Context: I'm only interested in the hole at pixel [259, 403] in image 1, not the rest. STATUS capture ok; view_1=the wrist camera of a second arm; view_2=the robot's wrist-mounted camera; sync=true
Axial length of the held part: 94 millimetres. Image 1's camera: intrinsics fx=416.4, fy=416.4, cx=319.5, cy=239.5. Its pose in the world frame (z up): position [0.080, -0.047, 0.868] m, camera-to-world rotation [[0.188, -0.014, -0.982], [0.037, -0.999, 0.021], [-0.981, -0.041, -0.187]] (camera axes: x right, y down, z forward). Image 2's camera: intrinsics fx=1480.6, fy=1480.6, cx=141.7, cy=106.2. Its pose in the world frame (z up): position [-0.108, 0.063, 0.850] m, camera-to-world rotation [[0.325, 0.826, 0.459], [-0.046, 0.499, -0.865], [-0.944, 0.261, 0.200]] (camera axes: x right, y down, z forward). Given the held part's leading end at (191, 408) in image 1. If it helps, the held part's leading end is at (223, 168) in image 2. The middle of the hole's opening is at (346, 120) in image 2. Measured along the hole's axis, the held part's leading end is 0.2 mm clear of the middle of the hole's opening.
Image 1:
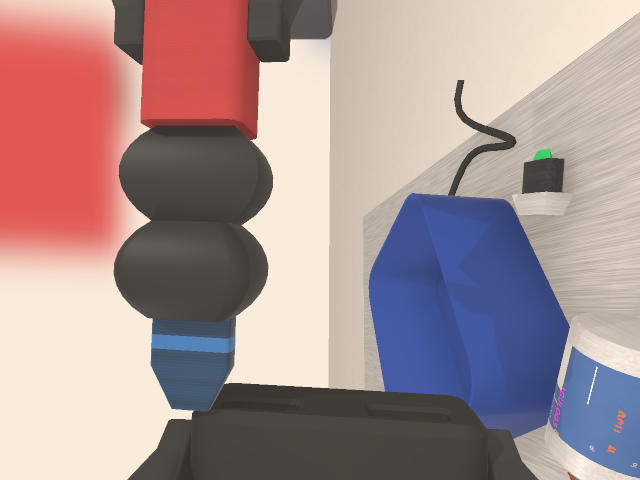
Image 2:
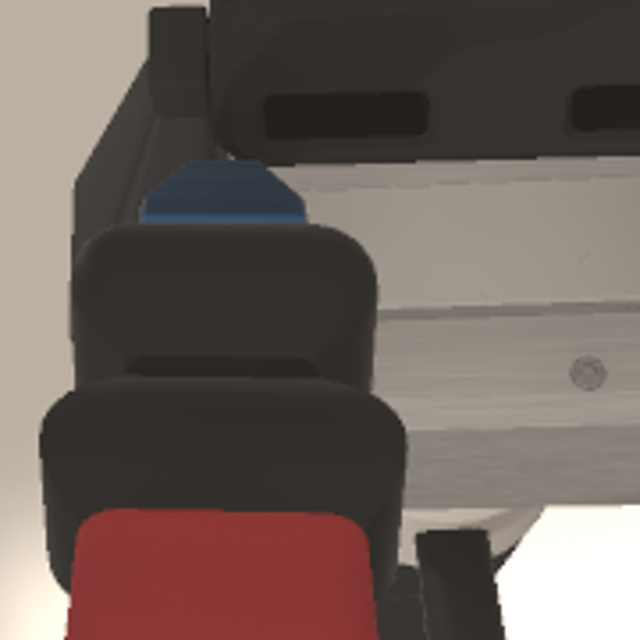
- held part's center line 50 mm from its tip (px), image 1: (199, 188)
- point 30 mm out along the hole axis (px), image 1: (264, 276)
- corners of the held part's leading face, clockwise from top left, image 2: (187, 159), (260, 160), (260, 177), (187, 177)
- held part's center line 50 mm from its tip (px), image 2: (221, 471)
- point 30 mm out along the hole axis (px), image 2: (367, 277)
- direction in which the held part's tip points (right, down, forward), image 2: [0.05, -0.50, 0.86]
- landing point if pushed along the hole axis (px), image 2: (223, 167)
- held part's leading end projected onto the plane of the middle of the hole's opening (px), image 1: (191, 408)
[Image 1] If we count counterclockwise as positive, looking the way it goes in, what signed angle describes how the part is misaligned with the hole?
-3°
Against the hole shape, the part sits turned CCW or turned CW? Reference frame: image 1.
CW
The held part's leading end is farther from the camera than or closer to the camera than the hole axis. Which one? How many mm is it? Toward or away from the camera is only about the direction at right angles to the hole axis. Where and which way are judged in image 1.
closer, 1.7 mm
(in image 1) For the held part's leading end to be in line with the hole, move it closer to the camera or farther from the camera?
farther
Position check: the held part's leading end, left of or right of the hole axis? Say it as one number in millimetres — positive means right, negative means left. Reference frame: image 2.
-14.6
